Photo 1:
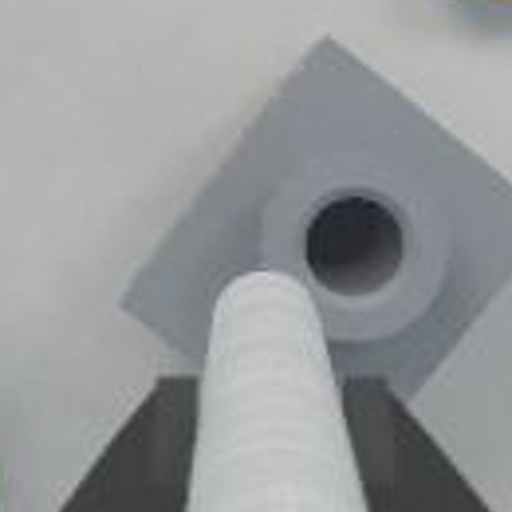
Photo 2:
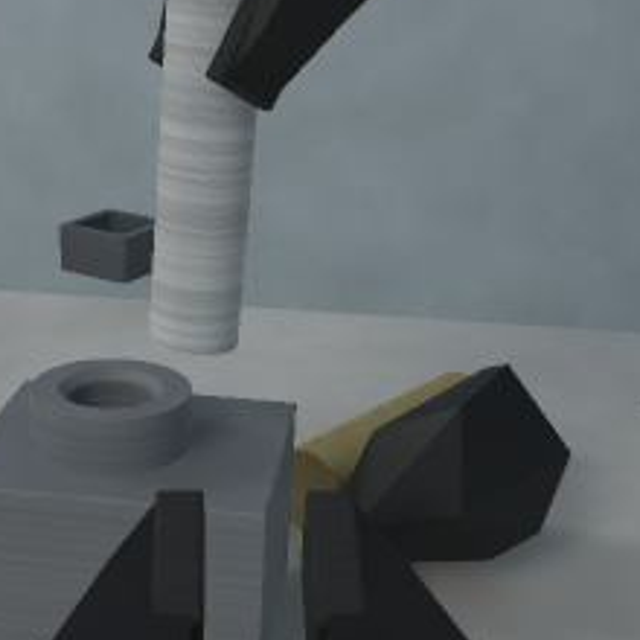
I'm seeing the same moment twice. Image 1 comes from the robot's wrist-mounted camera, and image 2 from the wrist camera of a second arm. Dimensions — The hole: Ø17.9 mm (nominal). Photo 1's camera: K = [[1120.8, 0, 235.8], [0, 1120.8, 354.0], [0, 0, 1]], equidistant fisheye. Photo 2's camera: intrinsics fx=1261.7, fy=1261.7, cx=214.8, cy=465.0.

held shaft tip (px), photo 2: x=193, y=340
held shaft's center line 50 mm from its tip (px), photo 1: x=271, y=420
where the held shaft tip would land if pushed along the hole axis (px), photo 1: x=263, y=307
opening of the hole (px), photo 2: x=110, y=387
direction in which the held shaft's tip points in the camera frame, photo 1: [0.01, -0.27, 0.96]
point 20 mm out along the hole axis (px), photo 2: x=109, y=294
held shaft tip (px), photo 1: x=265, y=322
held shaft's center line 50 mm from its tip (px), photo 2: x=211, y=76

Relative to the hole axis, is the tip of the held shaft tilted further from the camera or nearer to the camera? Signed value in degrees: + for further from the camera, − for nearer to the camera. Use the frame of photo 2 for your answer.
-0.6
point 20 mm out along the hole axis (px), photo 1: x=368, y=265
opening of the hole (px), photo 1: x=355, y=248

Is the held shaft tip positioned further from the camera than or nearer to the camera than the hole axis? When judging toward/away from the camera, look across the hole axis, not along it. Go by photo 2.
nearer

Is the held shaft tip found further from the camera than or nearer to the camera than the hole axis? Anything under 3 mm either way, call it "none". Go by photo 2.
nearer
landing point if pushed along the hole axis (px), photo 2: x=192, y=407

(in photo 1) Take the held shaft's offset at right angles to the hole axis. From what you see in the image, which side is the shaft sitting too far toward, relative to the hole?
The left

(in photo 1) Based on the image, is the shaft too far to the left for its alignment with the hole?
Yes
